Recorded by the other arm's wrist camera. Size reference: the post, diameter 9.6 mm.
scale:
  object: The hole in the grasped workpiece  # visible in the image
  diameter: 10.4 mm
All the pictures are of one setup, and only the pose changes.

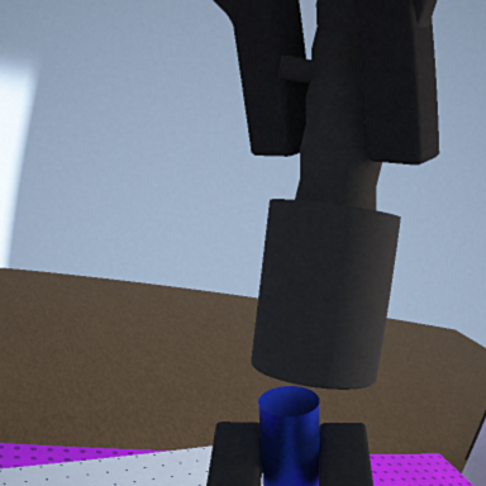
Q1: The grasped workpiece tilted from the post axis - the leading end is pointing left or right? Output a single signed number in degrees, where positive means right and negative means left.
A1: -9
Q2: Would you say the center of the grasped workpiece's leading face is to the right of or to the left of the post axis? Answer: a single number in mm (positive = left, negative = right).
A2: -3.8
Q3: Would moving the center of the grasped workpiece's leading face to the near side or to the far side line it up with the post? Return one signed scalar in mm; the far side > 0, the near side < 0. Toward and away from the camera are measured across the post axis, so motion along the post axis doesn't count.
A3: 0.2
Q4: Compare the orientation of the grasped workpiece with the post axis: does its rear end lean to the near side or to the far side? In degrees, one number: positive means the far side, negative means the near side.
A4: 13
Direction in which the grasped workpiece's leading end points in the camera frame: [-0.11, 0.96, 0.27]

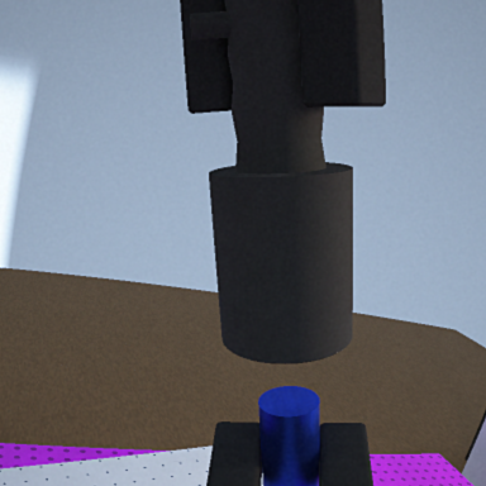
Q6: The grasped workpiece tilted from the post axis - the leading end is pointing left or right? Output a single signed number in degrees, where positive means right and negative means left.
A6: 0
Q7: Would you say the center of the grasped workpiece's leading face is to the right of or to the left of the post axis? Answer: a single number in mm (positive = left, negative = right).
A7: 0.0
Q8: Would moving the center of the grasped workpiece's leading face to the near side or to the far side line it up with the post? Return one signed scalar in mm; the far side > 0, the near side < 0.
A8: 0.0
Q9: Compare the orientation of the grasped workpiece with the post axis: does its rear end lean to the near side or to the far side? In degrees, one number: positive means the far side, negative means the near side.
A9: 0
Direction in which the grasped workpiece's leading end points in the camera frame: [0.06, 0.88, 0.46]

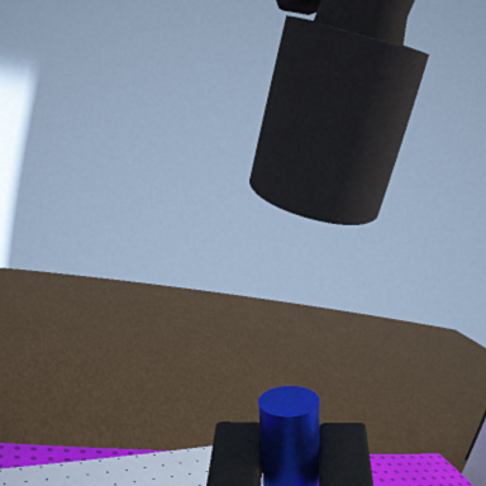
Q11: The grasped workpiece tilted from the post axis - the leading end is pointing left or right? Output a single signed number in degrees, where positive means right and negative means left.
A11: -15
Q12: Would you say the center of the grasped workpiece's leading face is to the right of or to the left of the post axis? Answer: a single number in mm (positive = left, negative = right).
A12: -4.5
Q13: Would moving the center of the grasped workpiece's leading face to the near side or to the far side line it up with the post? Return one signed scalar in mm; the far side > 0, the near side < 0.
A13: -5.4
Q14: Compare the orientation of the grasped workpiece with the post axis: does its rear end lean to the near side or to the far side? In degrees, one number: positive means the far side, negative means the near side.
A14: -11
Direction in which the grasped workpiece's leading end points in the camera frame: [-0.19, 0.76, 0.63]

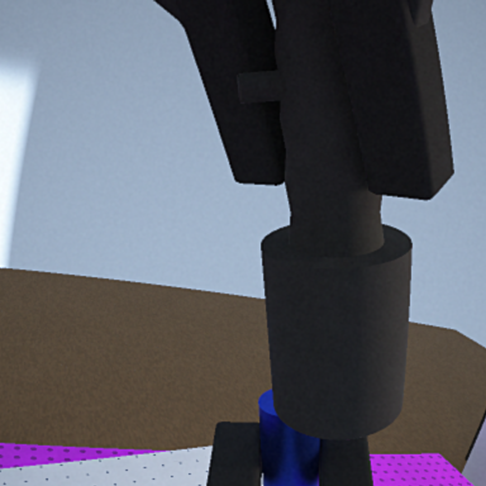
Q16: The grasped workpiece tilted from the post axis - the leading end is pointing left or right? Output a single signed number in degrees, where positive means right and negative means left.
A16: 1
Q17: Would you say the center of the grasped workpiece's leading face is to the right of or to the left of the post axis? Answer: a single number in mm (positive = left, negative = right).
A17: -7.4
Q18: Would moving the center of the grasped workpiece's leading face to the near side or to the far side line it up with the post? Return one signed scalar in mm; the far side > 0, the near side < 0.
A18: 4.0
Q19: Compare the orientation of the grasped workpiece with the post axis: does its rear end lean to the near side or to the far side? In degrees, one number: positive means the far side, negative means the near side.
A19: -5
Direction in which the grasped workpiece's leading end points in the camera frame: [0.09, 0.84, 0.54]

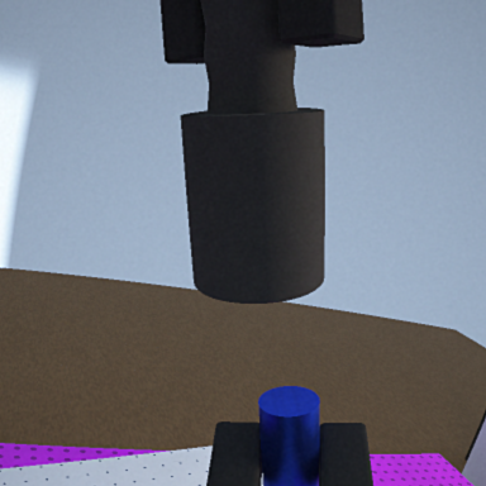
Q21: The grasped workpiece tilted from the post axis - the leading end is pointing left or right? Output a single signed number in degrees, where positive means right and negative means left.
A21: -1
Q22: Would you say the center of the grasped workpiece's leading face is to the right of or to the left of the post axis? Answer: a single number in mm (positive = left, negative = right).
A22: 3.8
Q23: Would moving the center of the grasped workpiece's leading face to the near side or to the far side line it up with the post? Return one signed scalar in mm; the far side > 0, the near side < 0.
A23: -3.1
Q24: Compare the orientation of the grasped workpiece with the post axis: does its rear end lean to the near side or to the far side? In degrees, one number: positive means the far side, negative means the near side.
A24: -3
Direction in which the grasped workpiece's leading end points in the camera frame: [0.04, 0.86, 0.51]

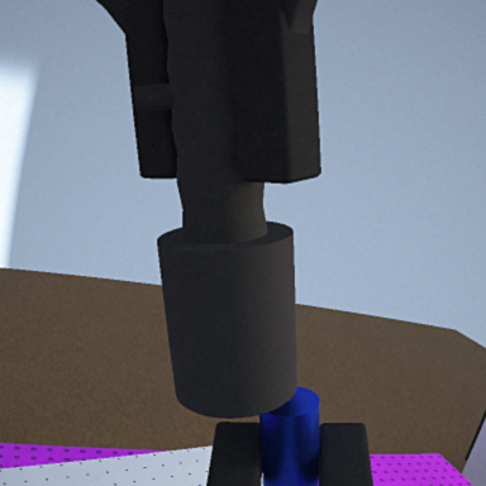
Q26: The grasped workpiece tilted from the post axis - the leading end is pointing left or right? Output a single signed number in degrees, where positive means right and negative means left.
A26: 0
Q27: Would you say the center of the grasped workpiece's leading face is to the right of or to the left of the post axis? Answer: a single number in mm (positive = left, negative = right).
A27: 8.1
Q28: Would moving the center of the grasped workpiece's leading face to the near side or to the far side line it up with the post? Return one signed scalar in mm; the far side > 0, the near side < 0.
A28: -1.6
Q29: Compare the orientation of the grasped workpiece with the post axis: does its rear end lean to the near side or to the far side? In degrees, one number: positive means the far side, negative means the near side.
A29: 0
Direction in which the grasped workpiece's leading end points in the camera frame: [0.06, 0.88, 0.47]

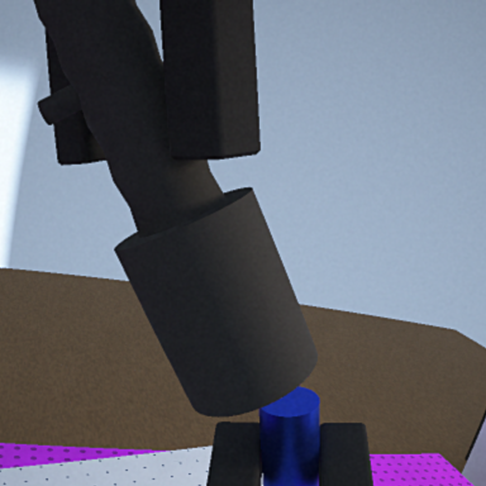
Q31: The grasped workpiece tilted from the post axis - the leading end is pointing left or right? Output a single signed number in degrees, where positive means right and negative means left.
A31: 19
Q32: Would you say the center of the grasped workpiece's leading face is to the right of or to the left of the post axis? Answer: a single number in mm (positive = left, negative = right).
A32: 5.0
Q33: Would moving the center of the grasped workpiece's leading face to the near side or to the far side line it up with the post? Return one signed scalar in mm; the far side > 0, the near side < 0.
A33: 5.8
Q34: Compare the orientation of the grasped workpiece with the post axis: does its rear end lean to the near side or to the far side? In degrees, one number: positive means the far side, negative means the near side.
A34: 1
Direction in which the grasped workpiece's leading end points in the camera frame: [0.37, 0.83, 0.41]

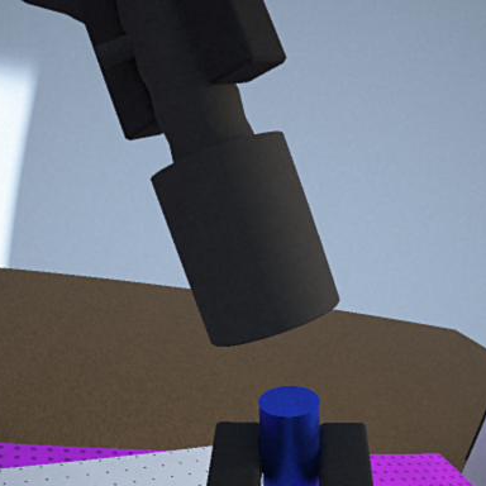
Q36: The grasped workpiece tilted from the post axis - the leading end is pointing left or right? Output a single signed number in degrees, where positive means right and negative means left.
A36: 17
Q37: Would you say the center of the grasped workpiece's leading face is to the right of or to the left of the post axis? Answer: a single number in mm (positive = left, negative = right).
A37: 1.6
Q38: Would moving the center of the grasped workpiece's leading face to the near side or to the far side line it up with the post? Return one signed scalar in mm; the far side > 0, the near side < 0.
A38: 2.4
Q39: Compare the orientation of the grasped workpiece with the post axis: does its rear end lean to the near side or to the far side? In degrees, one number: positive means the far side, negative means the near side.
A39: 11
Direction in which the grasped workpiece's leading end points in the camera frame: [0.33, 0.91, 0.26]
